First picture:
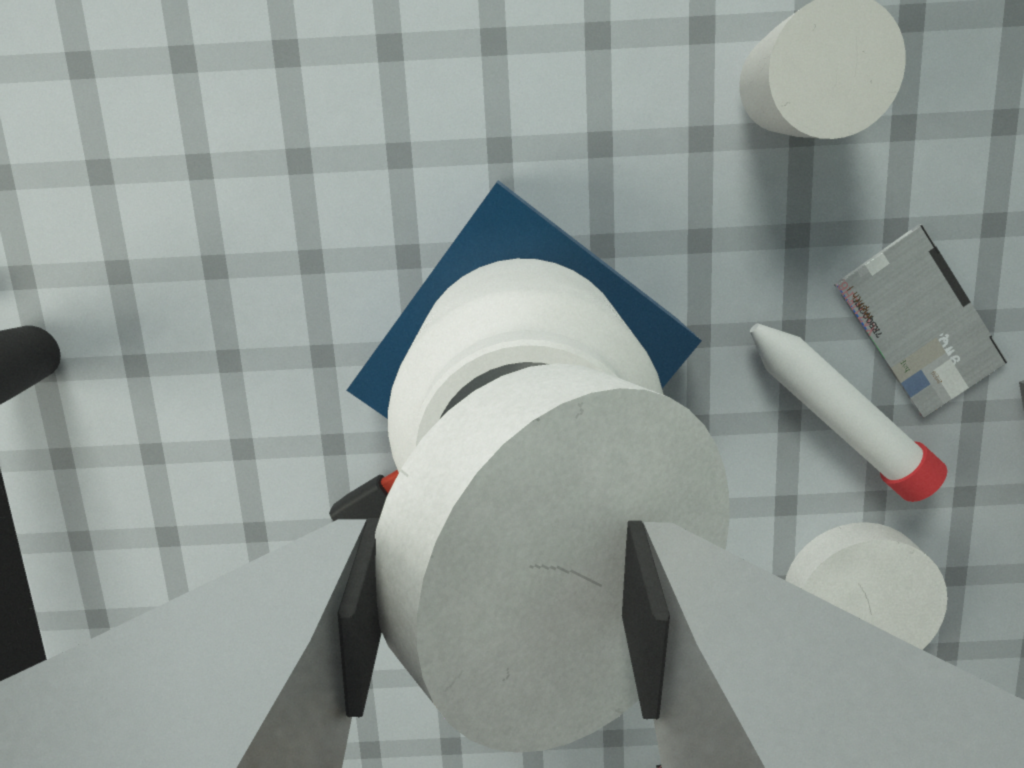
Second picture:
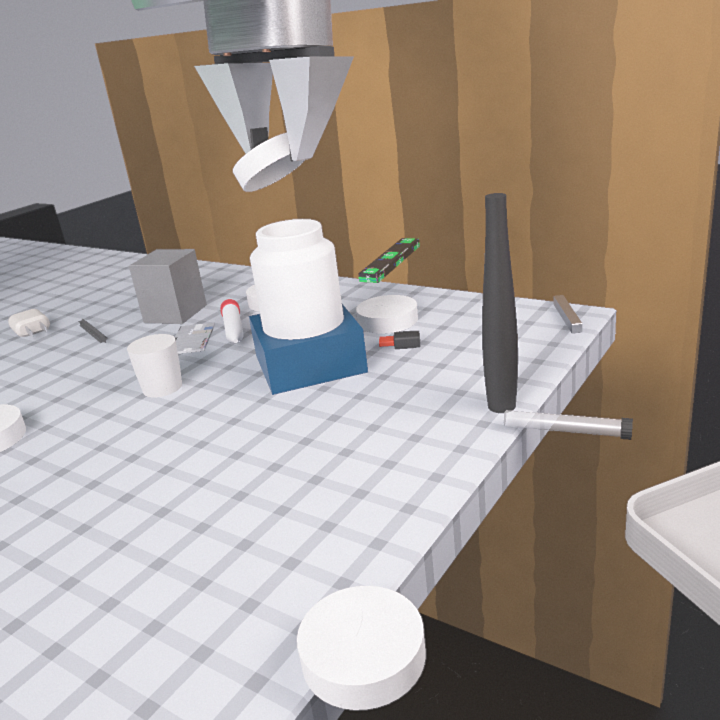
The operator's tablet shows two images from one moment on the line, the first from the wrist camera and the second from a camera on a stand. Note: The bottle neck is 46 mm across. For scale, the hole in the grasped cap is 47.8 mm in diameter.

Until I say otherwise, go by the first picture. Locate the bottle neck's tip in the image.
(529, 456)

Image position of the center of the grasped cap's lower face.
(533, 533)

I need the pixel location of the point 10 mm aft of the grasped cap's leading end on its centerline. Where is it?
(575, 563)

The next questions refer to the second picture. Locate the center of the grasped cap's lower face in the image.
(276, 171)

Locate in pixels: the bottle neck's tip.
(288, 228)

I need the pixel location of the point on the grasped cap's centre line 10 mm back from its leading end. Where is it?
(268, 158)

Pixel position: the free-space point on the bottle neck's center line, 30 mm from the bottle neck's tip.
(281, 185)

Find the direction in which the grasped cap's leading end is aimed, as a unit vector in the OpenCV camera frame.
[0.50, 0.86, 0.04]

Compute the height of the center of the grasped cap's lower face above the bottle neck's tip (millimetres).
40.0 mm

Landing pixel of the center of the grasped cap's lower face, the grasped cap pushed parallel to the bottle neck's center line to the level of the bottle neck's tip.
(285, 229)

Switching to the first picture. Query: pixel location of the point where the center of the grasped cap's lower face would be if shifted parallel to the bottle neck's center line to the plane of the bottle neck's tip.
(527, 440)

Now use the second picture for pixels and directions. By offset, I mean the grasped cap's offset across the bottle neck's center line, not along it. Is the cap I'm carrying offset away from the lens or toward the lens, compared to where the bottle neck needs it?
It's offset toward the lens.

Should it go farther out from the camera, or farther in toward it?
Farther out from the camera, 2.5 mm.

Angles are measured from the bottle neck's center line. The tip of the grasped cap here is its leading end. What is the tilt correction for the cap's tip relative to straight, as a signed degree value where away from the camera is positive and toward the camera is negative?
+25°

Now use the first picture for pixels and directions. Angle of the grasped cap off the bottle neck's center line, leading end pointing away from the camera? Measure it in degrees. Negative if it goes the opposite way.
-4

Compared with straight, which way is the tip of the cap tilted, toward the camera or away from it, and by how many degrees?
Toward the camera, 4°
